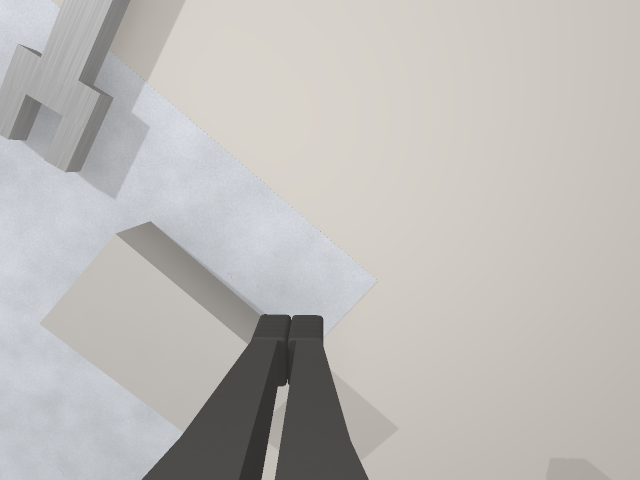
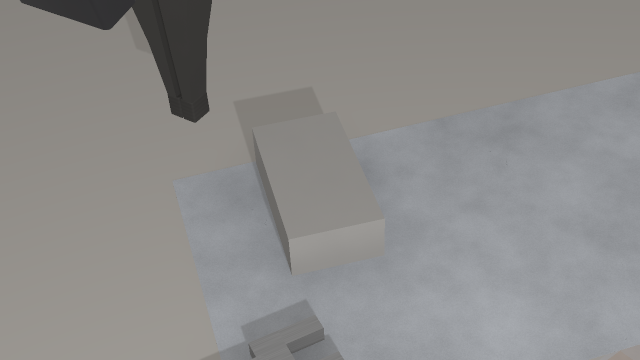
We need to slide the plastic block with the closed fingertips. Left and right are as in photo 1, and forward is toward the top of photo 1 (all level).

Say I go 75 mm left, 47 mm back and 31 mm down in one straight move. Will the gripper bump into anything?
No
